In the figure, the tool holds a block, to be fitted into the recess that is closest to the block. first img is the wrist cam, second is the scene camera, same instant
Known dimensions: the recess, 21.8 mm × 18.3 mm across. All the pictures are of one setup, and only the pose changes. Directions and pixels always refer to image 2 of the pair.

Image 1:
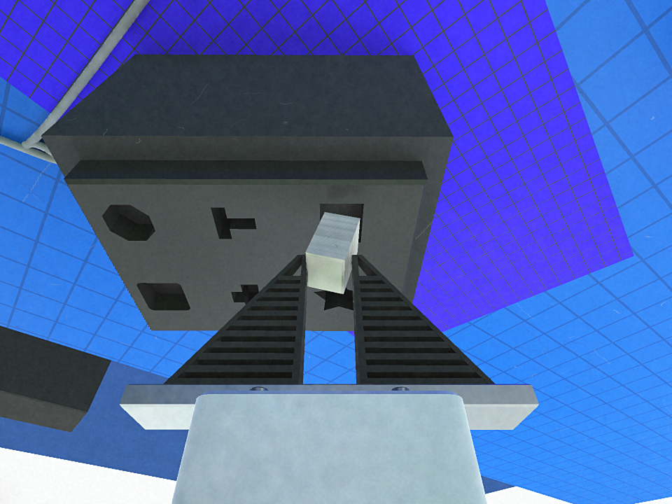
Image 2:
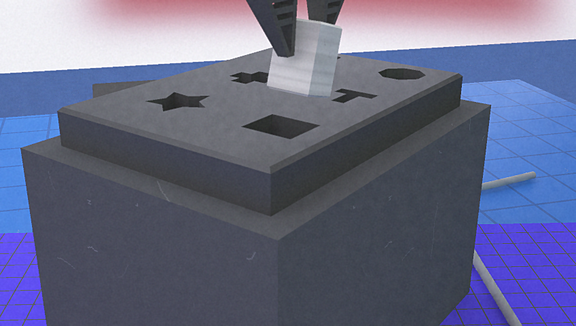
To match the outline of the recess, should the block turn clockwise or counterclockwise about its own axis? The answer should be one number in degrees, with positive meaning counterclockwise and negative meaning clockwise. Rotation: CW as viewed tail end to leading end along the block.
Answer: 0.0
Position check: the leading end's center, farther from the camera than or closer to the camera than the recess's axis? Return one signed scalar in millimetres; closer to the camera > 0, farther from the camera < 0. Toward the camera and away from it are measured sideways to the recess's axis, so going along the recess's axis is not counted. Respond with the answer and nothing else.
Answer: +4.3
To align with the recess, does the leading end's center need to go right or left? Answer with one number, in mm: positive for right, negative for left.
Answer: -6.0
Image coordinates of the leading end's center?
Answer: (298, 93)
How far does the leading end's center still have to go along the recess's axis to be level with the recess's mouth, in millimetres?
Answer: 13.4 mm

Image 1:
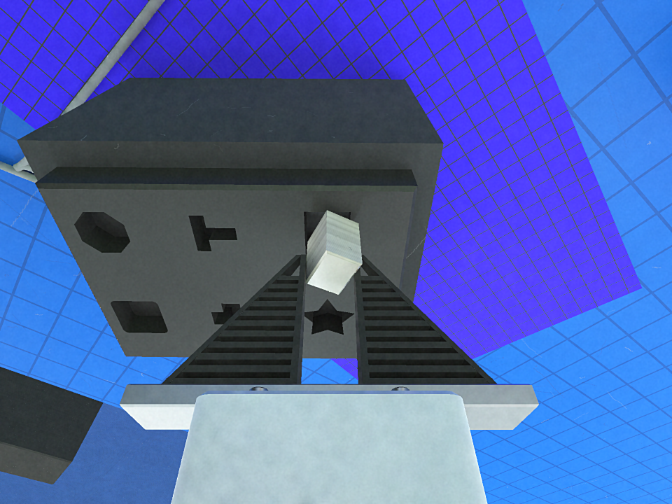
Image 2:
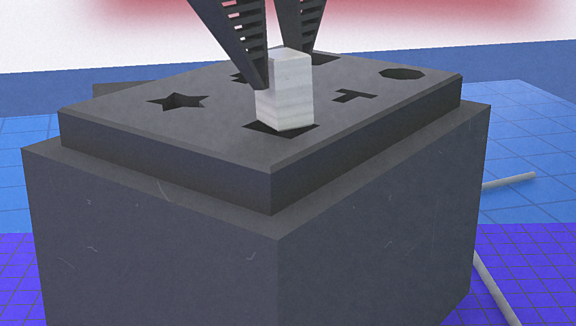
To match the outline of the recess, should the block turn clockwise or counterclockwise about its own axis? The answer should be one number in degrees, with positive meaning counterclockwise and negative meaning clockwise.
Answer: +26.8
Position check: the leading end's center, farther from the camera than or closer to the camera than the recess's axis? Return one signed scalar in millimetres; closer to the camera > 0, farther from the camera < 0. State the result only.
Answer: +3.8
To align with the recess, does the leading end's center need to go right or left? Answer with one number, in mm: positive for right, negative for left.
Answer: -1.4
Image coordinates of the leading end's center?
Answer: (284, 122)
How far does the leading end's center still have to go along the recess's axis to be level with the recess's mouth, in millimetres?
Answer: 2.5 mm
